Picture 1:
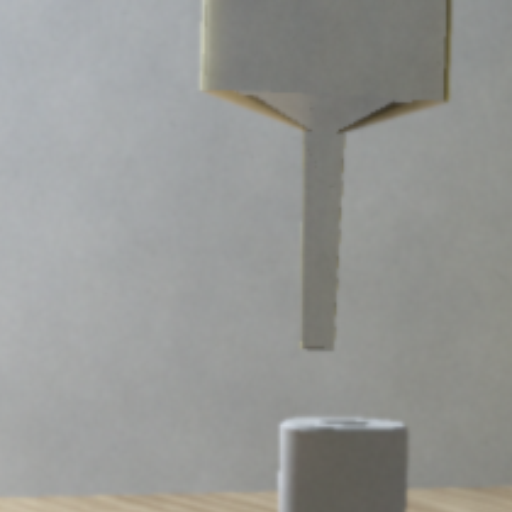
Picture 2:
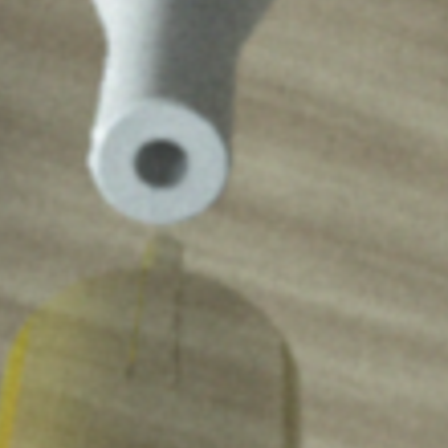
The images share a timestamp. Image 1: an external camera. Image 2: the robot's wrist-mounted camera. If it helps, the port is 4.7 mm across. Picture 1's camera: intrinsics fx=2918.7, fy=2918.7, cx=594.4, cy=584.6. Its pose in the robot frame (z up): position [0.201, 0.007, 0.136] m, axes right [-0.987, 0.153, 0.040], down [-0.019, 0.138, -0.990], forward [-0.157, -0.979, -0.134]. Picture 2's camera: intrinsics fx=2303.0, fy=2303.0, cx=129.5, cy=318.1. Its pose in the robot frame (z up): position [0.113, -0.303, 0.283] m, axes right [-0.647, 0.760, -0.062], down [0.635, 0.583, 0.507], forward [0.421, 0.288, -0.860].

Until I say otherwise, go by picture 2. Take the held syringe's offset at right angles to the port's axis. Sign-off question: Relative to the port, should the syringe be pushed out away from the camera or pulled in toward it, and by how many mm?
In toward the camera, 4 mm

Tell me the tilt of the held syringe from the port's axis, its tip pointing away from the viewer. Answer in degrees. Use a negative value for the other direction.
0

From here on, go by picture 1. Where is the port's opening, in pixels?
(345, 422)

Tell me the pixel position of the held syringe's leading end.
(317, 348)

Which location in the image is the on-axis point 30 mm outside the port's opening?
(354, 82)

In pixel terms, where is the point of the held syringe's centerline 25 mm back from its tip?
(326, 60)

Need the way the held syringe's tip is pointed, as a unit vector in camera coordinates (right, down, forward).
[-0.04, 0.99, 0.14]

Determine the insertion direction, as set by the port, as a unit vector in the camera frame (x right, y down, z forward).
[-0.04, 0.99, 0.13]

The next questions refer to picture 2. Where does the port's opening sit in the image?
(161, 164)

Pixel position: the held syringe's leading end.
(164, 249)

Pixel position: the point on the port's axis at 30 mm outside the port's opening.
(139, 355)

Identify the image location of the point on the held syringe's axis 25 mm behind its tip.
(149, 420)

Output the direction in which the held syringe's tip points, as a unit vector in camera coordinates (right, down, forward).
[0.05, -0.51, 0.86]

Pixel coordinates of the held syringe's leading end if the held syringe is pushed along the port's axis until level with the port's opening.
(168, 210)

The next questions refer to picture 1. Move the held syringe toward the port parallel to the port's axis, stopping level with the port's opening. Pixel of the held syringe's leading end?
(315, 424)

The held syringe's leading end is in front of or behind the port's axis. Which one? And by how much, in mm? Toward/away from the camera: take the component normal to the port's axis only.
In front, 3 mm

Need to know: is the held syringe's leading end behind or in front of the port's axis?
In front
